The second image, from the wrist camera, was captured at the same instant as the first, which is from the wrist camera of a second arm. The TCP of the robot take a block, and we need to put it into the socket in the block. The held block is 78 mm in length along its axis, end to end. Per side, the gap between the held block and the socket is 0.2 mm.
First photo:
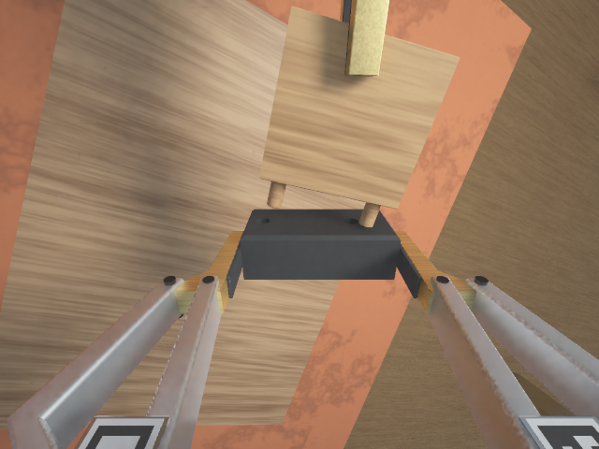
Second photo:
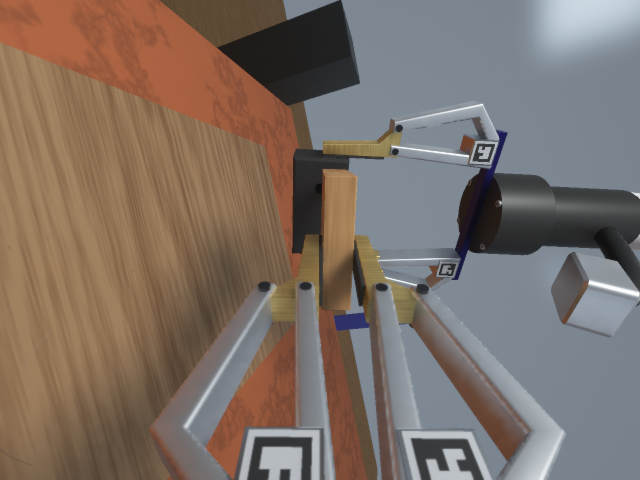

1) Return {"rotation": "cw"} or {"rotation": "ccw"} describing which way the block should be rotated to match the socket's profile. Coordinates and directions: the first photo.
{"rotation": "cw"}

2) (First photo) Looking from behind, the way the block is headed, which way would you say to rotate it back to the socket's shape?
Clockwise.
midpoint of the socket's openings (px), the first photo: (306,221)
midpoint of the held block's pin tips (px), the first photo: (320,215)
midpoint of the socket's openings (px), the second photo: (318,219)
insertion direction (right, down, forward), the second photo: [0.02, -0.49, 0.87]
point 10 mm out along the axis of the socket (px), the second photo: (318,225)
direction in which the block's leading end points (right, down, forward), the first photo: [-0.24, 0.88, 0.41]
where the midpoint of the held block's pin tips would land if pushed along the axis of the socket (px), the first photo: (320,228)
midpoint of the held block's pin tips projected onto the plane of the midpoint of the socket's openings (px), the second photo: (331,211)

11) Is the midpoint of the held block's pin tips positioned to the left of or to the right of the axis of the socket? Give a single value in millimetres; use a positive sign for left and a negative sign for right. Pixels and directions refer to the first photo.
-7
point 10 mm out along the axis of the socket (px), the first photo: (306,203)

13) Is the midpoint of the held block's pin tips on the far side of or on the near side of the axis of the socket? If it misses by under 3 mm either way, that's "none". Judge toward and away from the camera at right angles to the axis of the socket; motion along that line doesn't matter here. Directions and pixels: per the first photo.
near side

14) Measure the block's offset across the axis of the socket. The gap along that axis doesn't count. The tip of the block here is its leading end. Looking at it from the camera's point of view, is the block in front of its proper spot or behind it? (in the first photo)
front
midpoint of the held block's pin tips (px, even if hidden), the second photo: (331,215)
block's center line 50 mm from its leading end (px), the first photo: (351,110)

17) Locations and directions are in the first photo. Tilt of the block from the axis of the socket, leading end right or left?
left

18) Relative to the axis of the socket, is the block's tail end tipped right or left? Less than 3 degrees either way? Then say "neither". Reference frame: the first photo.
right
